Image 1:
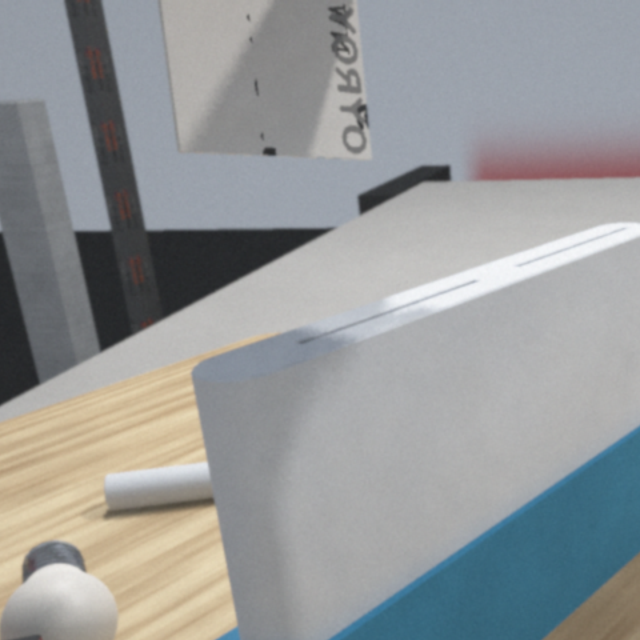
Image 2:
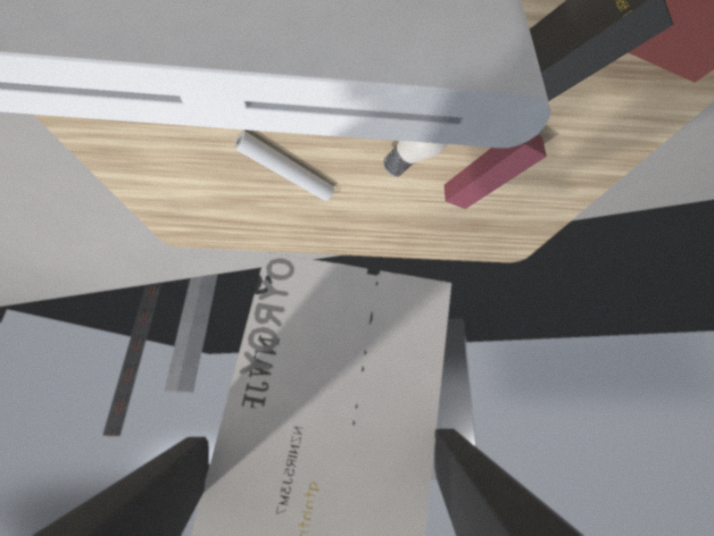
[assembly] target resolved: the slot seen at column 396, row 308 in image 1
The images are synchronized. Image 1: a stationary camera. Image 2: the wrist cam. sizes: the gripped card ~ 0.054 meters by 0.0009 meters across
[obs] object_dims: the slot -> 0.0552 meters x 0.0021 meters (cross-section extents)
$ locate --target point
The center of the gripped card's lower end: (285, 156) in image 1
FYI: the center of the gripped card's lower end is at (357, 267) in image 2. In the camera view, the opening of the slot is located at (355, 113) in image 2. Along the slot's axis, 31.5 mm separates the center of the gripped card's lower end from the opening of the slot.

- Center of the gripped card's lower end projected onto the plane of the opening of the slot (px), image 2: (359, 178)
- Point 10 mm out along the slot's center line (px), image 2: (354, 143)
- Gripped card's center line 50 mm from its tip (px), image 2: (322, 457)
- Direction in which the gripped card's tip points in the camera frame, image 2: [0.17, -0.95, 0.27]
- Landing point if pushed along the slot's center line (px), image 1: (304, 297)
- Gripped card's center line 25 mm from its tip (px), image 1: (271, 34)

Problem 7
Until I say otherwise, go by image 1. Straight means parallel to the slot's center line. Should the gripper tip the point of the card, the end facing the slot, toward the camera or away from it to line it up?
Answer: Away from it
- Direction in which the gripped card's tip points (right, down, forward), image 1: [0.07, 0.98, 0.18]

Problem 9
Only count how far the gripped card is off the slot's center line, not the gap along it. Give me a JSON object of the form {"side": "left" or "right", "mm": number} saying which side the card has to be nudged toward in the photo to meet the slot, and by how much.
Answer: {"side": "right", "mm": 20}

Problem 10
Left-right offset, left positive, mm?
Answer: 20 mm

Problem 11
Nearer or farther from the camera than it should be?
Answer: farther
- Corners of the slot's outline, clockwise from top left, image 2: (245, 101), (461, 118), (458, 124), (247, 108)

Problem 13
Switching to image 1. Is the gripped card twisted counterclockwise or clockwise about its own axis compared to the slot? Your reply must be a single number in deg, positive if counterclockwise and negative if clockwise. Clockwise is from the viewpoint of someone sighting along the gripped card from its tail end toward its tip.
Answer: 3

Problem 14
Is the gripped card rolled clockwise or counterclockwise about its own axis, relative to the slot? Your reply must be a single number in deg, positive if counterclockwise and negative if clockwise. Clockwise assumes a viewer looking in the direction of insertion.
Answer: 3
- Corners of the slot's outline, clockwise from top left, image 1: (296, 341), (472, 279), (479, 280), (303, 343)
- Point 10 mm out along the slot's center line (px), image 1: (392, 262)
